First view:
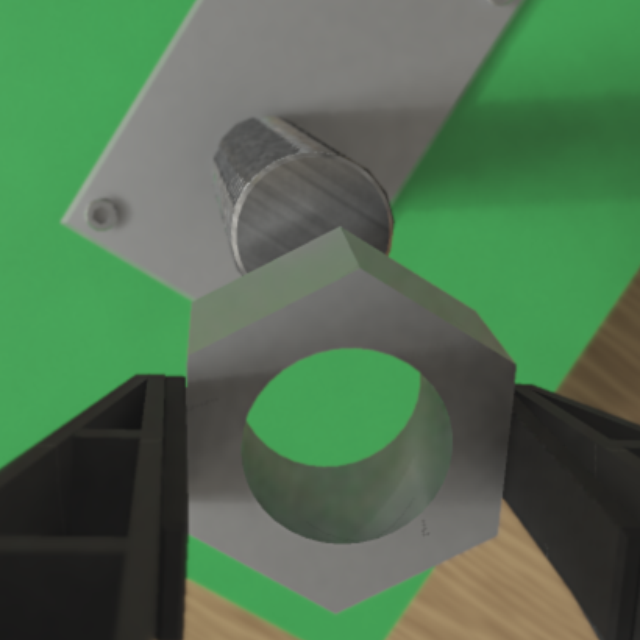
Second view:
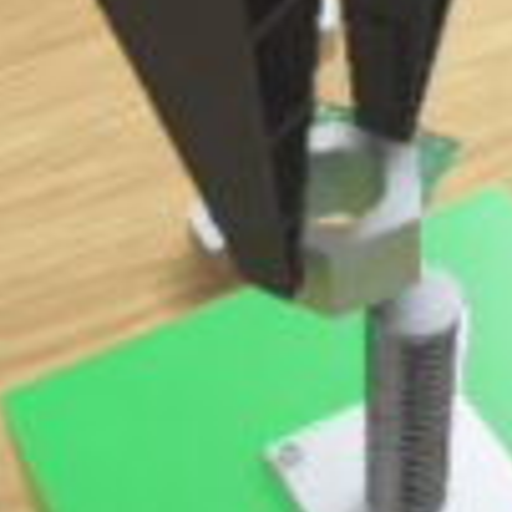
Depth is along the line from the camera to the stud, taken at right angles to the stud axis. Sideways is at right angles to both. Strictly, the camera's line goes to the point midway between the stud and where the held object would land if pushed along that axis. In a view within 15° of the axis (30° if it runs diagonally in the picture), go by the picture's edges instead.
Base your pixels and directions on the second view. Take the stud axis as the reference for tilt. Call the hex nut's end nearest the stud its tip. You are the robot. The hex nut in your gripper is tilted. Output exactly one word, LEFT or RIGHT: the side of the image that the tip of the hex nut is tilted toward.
RIGHT
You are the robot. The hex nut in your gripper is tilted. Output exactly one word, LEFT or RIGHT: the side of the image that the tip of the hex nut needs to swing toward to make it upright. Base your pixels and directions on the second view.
LEFT
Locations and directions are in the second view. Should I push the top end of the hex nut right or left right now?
Right
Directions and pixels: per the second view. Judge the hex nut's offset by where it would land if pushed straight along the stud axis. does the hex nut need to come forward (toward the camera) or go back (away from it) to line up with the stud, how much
forward, 6.3 mm
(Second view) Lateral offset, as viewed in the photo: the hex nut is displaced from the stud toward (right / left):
Left
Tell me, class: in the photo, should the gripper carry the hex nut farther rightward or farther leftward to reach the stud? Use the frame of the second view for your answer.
It should carry it farther rightward.
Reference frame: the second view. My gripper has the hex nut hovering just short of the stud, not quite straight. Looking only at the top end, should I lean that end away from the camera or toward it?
Toward the camera.
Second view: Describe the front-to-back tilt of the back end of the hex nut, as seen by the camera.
Leaning away from the camera
